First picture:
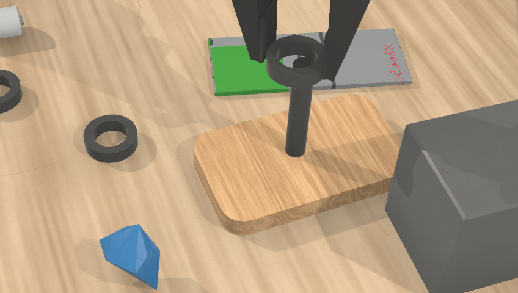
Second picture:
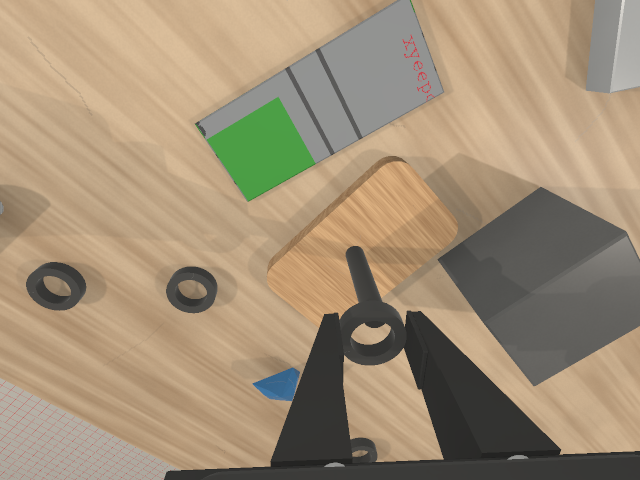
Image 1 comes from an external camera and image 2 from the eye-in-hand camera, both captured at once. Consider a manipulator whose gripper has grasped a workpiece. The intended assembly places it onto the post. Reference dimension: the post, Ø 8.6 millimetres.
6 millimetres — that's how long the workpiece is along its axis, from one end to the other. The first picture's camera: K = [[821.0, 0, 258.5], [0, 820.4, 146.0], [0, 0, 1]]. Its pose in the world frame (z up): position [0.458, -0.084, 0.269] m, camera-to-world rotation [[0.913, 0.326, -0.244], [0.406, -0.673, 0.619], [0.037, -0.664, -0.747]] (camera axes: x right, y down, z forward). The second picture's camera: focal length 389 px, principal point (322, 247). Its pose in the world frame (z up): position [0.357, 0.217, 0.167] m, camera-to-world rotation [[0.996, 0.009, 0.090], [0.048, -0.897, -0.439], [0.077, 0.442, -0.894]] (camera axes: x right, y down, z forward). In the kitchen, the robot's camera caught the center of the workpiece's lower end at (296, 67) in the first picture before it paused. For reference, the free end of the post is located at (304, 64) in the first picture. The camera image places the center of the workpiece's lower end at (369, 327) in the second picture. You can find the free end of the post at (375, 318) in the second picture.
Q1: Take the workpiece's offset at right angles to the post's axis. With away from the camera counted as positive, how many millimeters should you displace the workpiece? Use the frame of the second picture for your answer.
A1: -3 mm

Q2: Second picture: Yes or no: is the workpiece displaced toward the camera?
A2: No

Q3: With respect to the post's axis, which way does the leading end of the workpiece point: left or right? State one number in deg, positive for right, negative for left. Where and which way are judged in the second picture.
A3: 2

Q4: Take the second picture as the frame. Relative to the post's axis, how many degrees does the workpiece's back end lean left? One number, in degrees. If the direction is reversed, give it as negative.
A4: 2

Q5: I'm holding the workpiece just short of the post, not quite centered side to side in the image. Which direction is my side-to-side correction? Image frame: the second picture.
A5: Rightward.
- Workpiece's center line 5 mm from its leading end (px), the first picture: (296, 57)
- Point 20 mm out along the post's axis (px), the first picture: (308, 23)
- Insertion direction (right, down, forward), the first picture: [-0.04, 0.66, 0.75]
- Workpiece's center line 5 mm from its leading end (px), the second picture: (372, 336)
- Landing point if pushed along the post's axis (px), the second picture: (369, 326)
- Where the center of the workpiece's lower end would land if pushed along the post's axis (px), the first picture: (296, 69)
